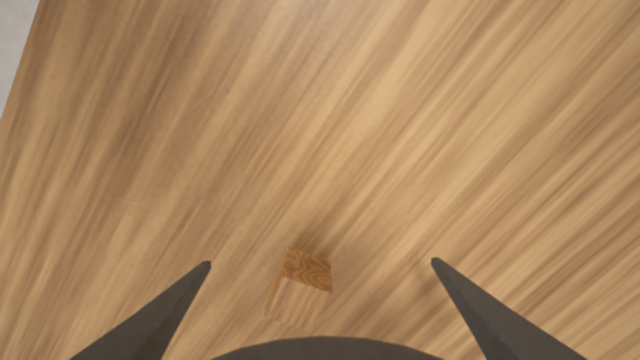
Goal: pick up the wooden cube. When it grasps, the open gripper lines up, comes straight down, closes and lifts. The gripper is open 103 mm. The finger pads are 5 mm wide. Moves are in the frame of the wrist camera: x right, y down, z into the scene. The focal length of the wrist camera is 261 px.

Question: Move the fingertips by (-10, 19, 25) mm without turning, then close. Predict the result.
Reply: It's held firmly, and lifts cleanly.
